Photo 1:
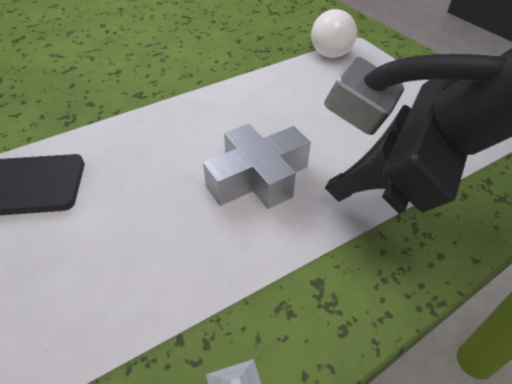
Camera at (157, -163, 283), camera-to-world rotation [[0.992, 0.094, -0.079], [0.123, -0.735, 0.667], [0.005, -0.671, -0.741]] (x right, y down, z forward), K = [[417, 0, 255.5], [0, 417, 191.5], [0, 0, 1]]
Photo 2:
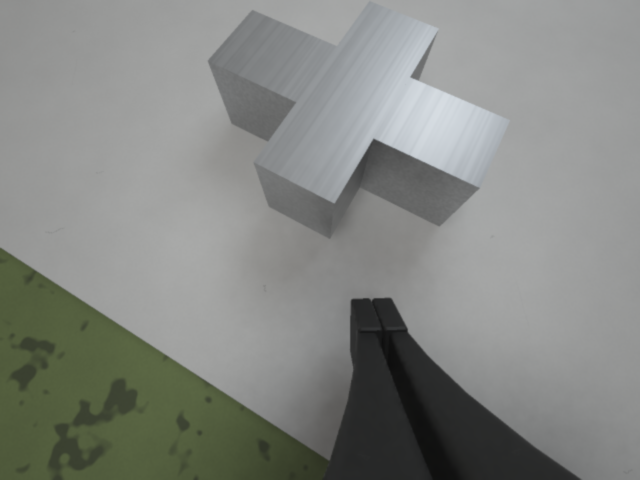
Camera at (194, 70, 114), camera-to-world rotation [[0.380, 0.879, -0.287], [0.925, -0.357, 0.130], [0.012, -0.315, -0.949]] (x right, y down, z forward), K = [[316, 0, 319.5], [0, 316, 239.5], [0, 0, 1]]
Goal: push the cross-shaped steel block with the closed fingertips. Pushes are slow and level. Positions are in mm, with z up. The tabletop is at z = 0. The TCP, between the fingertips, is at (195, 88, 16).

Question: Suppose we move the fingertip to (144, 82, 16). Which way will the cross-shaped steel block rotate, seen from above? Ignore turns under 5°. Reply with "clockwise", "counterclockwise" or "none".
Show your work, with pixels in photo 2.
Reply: The push goes from (370, 324) to (292, 188).
In photo 2, it goes mostly up.
The center of mass is at (349, 122).
The push's line passes left of the center of mass.
Pushing up, left of the center of mass, turns it clockwise.
Answer: clockwise

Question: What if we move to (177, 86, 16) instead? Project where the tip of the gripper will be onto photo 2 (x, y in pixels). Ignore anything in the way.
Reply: (340, 272)

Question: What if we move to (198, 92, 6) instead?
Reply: (382, 329)
